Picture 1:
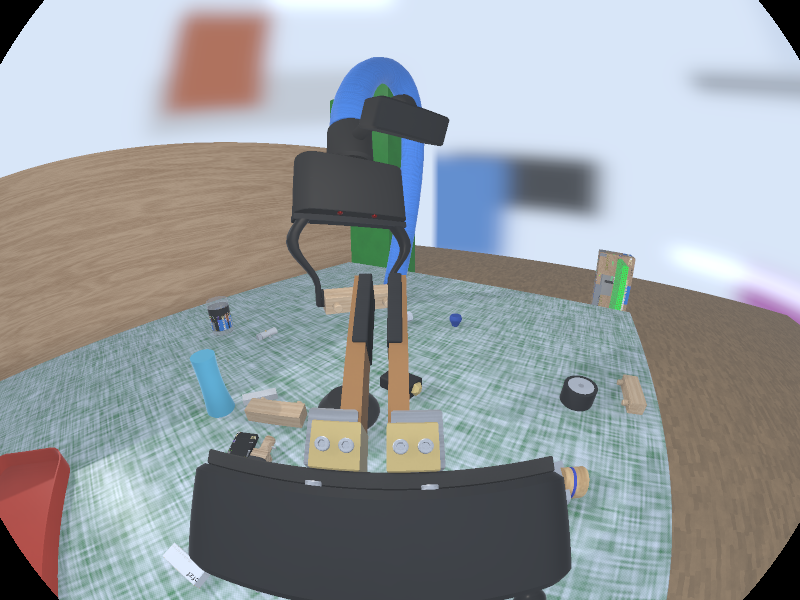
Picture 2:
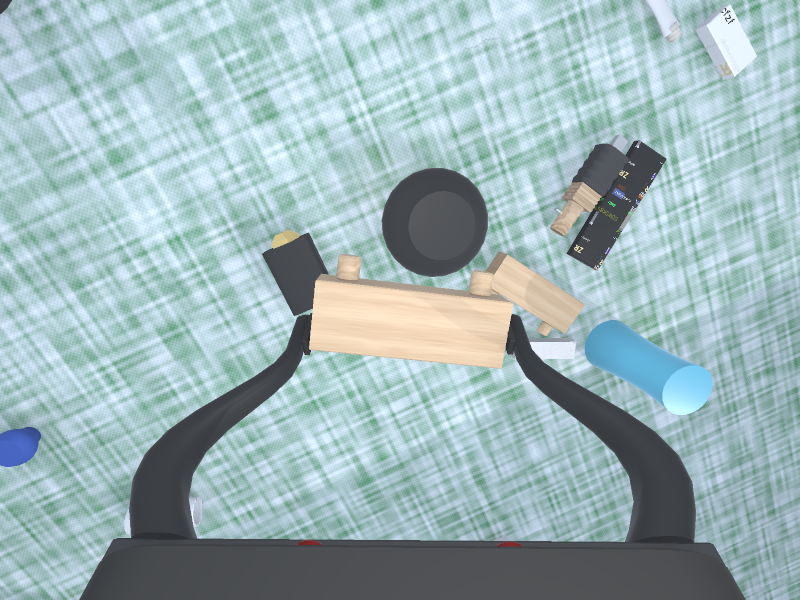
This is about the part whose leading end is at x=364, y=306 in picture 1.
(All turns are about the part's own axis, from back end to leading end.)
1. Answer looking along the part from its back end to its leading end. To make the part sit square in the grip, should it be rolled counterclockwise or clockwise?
counterclockwise

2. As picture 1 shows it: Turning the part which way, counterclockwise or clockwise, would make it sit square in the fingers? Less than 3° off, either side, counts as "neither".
clockwise

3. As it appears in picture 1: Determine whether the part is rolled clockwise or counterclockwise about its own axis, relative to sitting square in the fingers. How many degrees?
counterclockwise, 6°
